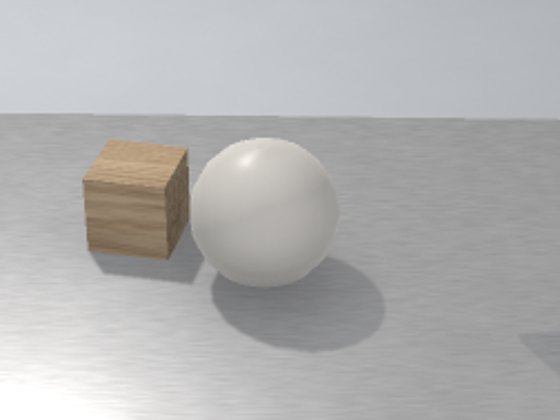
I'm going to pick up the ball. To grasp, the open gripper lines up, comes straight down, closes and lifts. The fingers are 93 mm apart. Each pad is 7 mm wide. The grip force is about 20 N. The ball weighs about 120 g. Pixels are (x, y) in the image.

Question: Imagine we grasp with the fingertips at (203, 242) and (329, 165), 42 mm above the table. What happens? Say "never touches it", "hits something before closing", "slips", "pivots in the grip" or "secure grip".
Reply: secure grip
